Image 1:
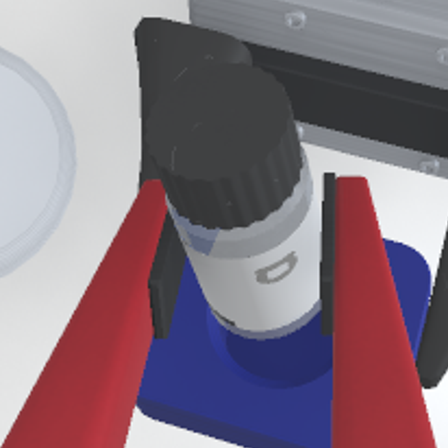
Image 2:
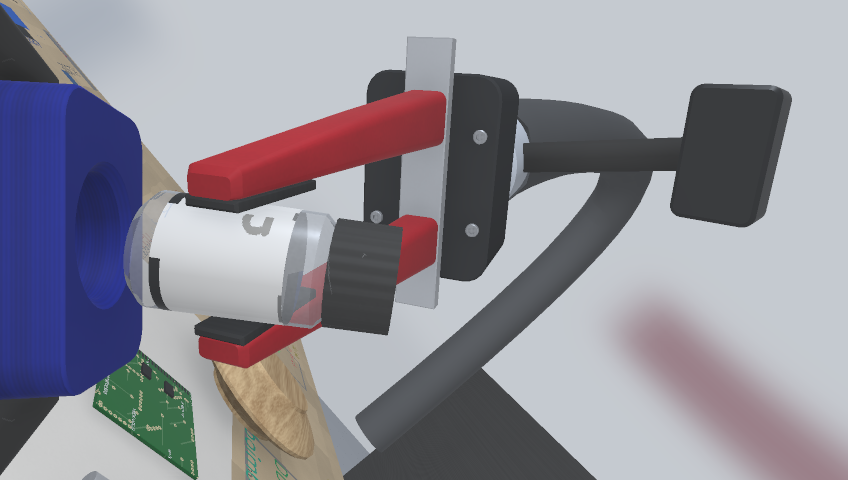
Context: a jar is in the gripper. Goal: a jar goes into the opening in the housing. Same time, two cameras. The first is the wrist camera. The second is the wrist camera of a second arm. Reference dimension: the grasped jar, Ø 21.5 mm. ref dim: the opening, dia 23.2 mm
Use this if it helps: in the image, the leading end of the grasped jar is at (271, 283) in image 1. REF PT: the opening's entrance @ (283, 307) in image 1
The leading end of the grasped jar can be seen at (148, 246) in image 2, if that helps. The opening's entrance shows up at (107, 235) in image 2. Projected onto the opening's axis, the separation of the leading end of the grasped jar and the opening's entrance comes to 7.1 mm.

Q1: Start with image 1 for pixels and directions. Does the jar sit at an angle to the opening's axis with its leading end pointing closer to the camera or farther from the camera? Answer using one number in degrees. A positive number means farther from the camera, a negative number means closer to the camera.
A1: -11

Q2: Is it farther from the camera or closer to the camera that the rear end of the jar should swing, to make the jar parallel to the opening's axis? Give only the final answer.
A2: Closer

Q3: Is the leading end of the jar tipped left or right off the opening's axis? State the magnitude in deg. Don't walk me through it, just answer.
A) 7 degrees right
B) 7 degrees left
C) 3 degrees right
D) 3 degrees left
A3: C

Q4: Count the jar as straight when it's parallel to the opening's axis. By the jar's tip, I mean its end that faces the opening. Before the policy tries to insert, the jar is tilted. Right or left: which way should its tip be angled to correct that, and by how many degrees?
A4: Left, 3 degrees

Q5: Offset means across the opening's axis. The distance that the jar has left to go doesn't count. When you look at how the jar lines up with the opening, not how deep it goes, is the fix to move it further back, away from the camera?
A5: No

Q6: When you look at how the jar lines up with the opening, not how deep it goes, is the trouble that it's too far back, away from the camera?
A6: Yes
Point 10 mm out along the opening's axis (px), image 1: (279, 288)
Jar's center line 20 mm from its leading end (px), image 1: (250, 218)
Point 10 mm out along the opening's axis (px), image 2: (167, 235)
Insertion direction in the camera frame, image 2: [-0.98, 0.00, -0.20]
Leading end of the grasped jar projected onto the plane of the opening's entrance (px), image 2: (105, 247)
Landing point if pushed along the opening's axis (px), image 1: (274, 297)

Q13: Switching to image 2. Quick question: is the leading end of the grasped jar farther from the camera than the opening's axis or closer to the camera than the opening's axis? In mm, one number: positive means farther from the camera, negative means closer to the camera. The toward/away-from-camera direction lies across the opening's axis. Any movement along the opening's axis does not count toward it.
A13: -1

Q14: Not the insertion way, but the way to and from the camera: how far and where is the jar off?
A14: 1 mm too close to the camera
